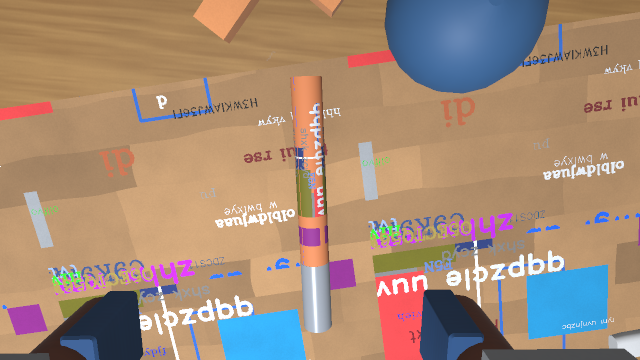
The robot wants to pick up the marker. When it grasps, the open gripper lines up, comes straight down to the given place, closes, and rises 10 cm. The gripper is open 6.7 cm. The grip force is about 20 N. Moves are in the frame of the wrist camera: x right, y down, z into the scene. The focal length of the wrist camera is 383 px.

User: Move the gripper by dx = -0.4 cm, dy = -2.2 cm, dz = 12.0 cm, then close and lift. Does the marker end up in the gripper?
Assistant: Yes

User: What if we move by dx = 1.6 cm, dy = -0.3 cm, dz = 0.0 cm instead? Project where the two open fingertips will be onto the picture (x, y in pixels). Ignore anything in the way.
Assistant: [208, 312] and [487, 310]

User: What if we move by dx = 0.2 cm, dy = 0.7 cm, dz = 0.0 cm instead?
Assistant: [148, 354] and [428, 352]

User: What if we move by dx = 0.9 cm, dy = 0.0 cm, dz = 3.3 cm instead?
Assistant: [215, 285] and [420, 284]
